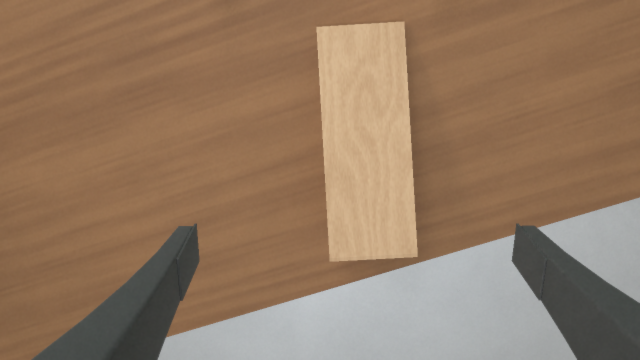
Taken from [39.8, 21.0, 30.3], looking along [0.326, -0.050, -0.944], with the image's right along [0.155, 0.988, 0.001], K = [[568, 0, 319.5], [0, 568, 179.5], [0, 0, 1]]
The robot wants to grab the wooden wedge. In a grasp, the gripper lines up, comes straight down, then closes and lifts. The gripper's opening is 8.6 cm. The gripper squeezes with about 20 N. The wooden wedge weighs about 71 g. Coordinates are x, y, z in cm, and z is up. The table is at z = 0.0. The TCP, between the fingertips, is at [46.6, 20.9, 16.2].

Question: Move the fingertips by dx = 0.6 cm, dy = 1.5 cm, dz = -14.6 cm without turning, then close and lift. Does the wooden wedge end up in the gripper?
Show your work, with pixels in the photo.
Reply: Open fingertips: [285, 126] and [451, 126]
Their height above the table: 1.6 cm
Way in: clear.
The fingers overlap it by 0.7 cm from their tips.
Width at the pads: 4.4 cm
Once gripped, the pads press on it head-on.
Weight: about 71 g
Center of mass: [366, 167], 2.3 cm horizontally from the middle of where it's gripped
The pads can hold that.
Answer: Yes
